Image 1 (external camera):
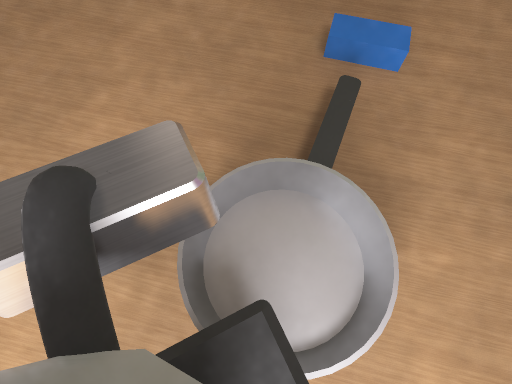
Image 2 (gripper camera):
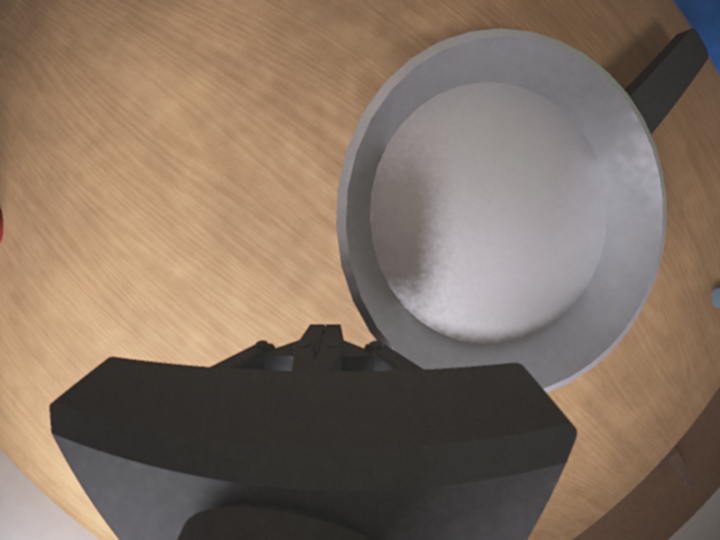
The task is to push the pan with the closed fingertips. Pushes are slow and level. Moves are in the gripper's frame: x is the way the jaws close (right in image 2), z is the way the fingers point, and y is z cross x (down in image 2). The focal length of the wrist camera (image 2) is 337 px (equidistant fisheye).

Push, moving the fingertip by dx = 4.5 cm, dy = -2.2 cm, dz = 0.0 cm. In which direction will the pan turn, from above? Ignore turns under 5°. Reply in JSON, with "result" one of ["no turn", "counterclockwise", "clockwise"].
{"result": "no turn"}

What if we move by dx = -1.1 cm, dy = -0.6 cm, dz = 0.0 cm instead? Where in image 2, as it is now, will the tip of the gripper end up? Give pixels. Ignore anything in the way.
[300, 332]

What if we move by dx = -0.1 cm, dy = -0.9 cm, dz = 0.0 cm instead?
[322, 325]

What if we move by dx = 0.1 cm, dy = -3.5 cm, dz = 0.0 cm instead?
[325, 265]

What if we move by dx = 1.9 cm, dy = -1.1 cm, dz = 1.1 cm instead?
[370, 312]

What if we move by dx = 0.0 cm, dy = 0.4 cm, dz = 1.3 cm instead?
[329, 340]

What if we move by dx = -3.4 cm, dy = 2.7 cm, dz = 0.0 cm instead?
[259, 394]
